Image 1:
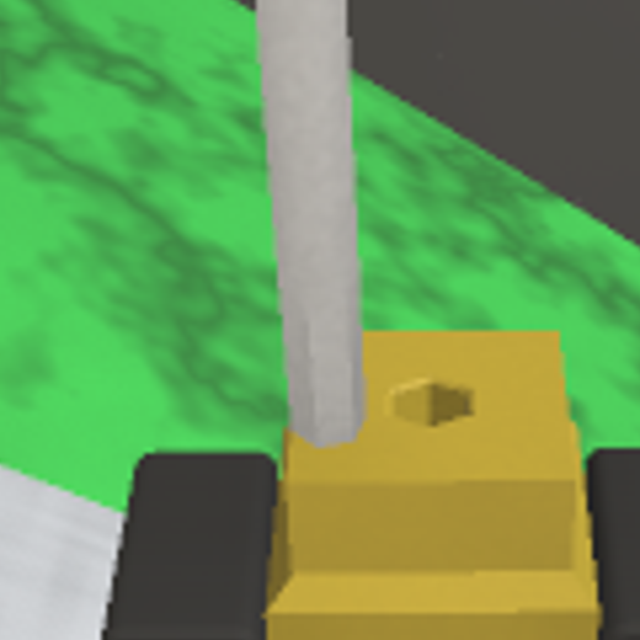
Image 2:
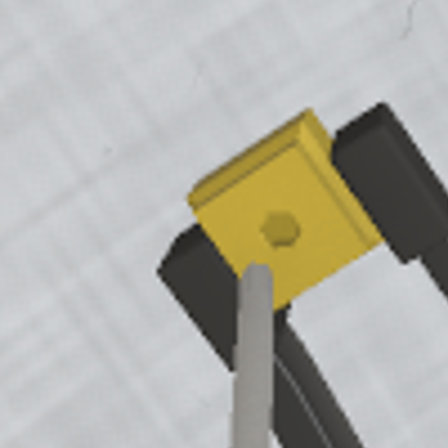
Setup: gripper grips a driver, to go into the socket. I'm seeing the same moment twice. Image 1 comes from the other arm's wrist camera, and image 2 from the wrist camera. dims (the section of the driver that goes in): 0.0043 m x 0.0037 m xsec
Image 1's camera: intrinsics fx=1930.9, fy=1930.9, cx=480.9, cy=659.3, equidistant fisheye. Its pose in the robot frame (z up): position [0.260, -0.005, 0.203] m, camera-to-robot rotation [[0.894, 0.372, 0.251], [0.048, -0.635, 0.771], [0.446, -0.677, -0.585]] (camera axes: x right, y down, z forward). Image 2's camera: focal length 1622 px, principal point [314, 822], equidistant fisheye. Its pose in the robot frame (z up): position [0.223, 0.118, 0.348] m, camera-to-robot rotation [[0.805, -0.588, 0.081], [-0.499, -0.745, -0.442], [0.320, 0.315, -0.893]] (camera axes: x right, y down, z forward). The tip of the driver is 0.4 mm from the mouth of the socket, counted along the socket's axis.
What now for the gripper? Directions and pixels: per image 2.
Tilt the driver's rear end 5° left and 8° up in the image, pivoting on its tip. Turn it 15° counterclockwise, as seen from its rear end. Move the driver 3 mm right and 6 mm up in the image. Then guide it straight in.
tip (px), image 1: [329, 426]
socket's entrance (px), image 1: [430, 401]
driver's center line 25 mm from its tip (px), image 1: [303, 41]
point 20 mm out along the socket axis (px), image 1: [428, 79]
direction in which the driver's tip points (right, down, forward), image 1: [0.00, 0.66, 0.75]
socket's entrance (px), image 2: [279, 231]
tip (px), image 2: [257, 276]
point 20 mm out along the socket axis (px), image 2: [264, 266]
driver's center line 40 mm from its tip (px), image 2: [251, 412]
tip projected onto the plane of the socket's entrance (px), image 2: [258, 275]
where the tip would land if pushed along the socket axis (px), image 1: [329, 433]

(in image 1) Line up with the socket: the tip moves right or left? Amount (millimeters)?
right, 6 mm

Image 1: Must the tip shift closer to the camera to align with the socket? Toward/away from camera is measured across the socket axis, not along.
no

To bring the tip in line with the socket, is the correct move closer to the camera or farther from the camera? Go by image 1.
farther

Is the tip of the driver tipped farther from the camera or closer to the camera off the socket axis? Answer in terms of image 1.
farther

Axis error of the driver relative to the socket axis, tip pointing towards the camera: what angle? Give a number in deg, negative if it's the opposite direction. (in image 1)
-9
